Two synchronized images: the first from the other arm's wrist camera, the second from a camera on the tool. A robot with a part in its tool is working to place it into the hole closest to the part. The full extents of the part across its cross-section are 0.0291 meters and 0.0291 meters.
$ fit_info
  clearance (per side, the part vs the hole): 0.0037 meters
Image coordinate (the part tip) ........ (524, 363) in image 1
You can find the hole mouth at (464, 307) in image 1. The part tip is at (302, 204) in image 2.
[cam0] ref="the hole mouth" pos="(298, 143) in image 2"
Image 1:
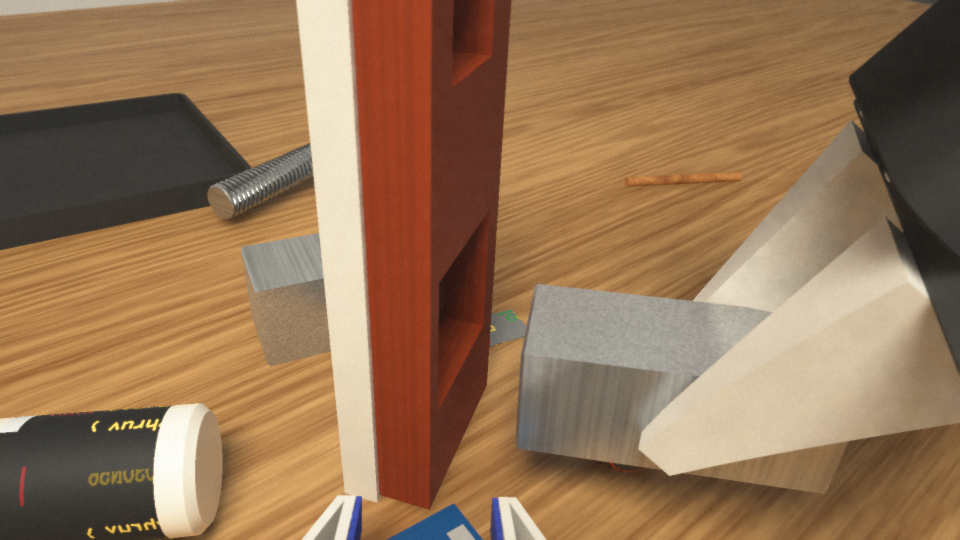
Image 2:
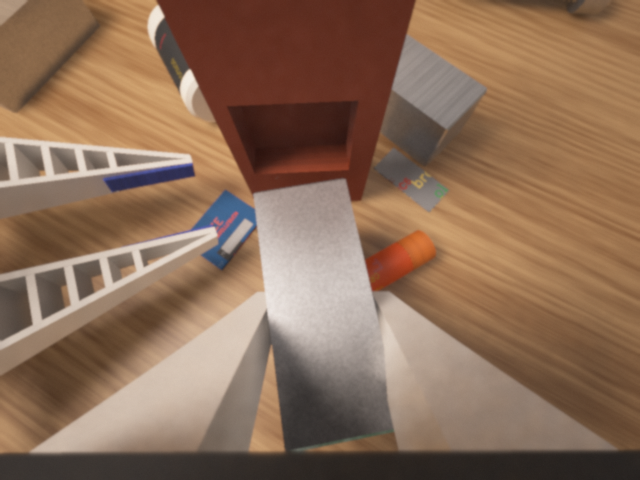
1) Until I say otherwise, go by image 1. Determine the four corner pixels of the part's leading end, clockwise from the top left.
(534, 287), (528, 370), (515, 443), (520, 354)
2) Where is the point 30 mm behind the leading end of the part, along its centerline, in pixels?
(647, 379)
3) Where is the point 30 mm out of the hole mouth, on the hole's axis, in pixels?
(586, 333)
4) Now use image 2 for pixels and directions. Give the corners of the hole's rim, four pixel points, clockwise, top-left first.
(226, 106), (358, 100), (348, 169), (254, 174)
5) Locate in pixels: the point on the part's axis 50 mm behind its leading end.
(328, 349)
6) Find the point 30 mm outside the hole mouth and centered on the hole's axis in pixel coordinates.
(300, 228)
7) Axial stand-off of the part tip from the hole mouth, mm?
16.2 mm
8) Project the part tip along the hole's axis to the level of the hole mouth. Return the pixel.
(301, 164)
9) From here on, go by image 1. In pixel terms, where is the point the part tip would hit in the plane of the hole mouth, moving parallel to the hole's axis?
(463, 349)
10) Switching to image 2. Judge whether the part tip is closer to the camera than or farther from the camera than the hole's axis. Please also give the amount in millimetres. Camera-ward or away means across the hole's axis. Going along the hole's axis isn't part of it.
farther, 13.1 mm
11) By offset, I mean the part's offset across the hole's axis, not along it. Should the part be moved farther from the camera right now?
No
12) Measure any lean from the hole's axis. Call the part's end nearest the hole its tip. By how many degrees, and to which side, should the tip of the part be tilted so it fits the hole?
7° to the right
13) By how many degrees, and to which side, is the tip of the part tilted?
7° to the left
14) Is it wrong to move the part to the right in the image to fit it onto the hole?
Yes
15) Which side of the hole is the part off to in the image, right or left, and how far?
Right, 0.8 mm
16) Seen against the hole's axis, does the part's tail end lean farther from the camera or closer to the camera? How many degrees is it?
closer, 2°
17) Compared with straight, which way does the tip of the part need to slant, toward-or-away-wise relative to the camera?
Toward the camera
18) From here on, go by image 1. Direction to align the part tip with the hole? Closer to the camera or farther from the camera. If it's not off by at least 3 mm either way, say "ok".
closer
